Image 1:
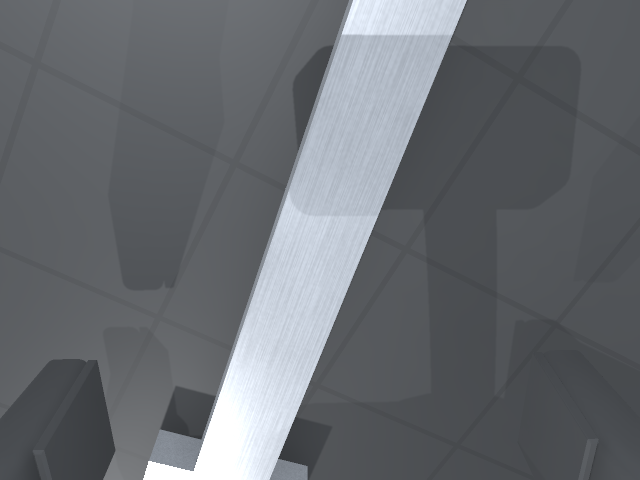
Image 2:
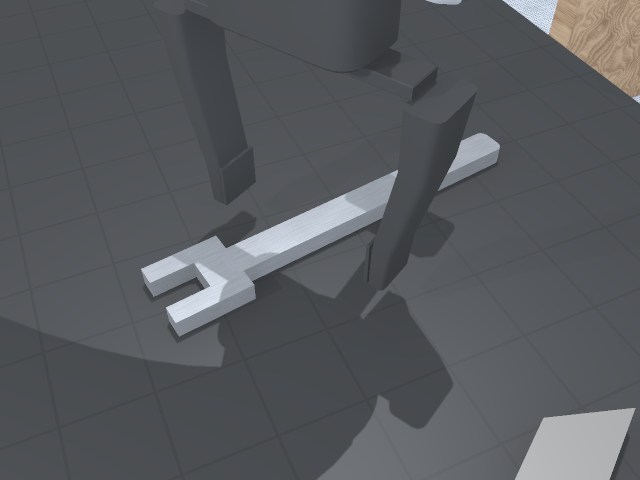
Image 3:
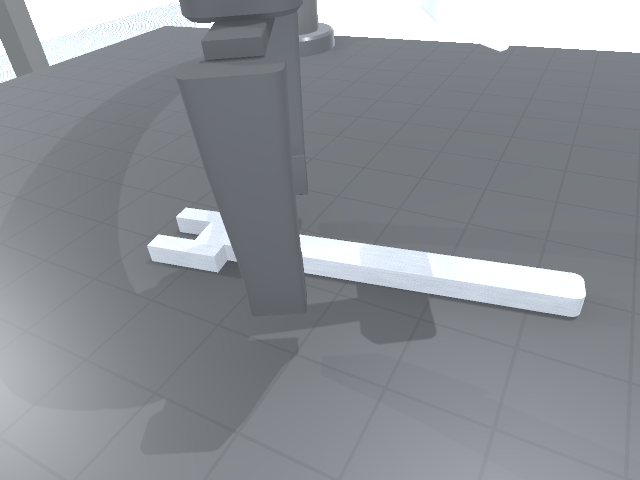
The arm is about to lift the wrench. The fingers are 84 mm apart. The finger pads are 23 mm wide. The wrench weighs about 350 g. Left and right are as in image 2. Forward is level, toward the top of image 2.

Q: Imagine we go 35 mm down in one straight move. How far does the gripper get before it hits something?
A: About 20 mm
